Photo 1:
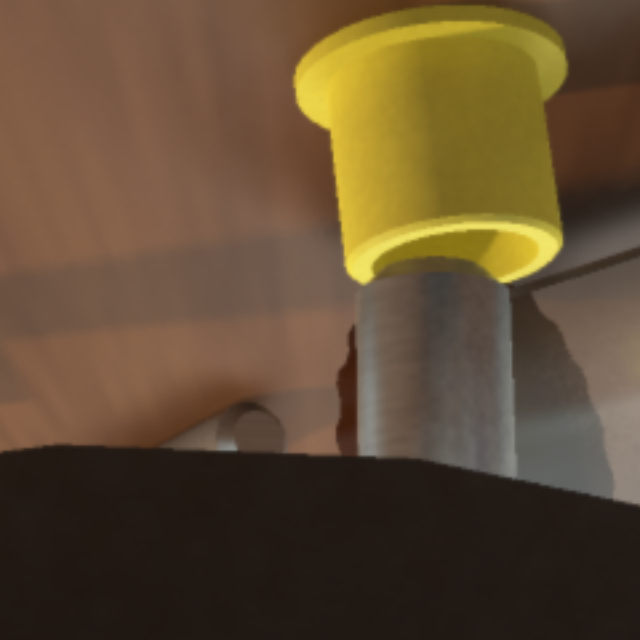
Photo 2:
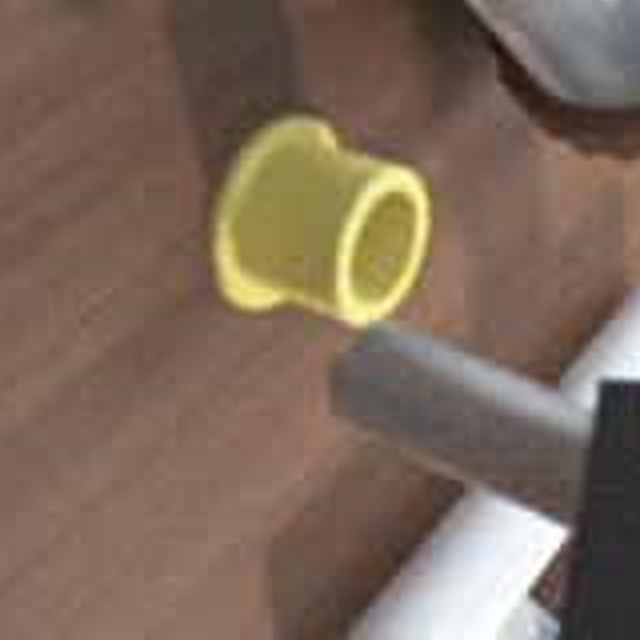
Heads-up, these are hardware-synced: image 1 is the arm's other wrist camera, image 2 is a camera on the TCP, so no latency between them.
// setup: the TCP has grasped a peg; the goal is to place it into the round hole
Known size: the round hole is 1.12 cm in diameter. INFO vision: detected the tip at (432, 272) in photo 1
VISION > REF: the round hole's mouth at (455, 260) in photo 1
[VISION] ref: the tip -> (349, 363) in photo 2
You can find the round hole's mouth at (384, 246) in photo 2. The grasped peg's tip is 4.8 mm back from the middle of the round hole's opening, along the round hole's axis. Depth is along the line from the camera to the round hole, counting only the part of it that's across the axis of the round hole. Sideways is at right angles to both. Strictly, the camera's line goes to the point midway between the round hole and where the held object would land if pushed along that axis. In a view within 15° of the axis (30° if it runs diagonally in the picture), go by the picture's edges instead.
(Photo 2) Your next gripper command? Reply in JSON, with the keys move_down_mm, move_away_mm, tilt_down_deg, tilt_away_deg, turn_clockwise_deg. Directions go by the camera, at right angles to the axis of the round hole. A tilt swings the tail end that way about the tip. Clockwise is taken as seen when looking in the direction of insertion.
{"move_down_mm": -10.3, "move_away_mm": 6.7, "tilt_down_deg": -3, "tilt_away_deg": -5, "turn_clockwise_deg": 0}
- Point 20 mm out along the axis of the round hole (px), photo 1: (494, 557)
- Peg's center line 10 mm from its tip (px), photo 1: (436, 438)
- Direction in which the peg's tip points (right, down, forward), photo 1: [-0.04, -0.97, 0.24]
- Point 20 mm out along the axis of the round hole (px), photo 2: (564, 308)
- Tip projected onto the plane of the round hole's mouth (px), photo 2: (307, 346)
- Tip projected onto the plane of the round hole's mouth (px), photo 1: (422, 197)
